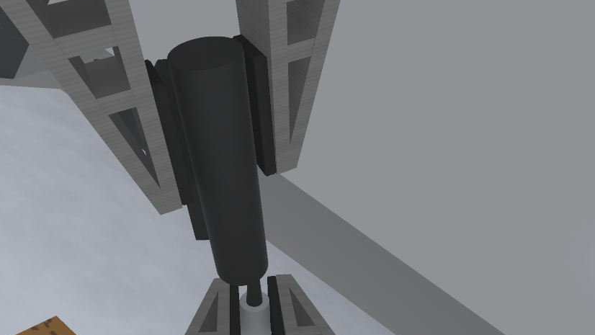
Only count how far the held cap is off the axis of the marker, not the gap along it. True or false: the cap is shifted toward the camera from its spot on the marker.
True
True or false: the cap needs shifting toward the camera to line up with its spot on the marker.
False
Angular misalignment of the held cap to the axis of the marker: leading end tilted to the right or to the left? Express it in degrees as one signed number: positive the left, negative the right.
-4
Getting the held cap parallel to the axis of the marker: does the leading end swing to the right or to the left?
left
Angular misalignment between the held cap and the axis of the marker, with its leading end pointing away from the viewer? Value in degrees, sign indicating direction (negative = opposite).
+9
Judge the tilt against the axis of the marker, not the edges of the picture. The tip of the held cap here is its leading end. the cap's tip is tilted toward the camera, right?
no
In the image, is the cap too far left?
Yes
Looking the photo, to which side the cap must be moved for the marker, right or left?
Right
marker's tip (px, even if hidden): [253, 270]
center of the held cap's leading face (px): [242, 265]
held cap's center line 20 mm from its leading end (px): [229, 189]
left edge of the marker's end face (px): [248, 270]
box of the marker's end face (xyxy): [248, 267, 258, 274]
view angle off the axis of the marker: 49 degrees
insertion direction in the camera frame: [0.03, 0.85, 0.53]
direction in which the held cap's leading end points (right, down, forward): [0.10, 0.74, 0.66]
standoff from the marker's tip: 3 mm
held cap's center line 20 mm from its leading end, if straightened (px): [237, 177]
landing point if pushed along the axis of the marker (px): [242, 276]
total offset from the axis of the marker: 3 mm
